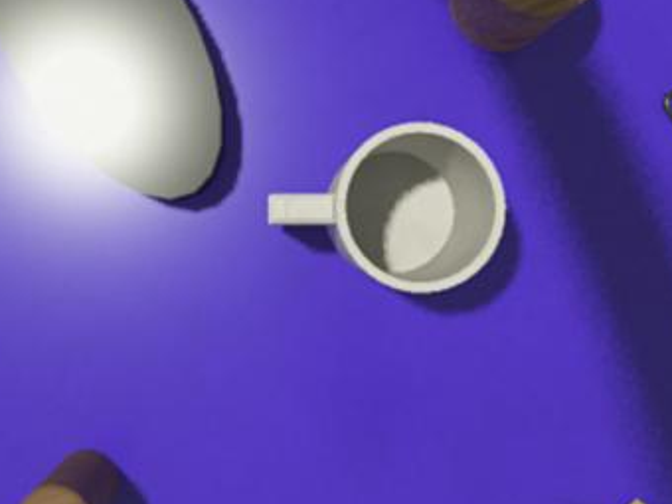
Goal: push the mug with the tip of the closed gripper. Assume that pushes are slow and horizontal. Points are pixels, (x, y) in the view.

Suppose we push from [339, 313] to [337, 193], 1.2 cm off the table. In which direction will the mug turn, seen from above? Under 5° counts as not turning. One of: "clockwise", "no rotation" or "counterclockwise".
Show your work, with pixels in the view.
In the view, it goes mostly up.
The center of mass is at [388, 209]. Projected to the push's height, it's at [381, 211].
The push's line passes left of the center of mass.
Pushing up, left of the center of mass, turns it clockwise.
Answer: clockwise
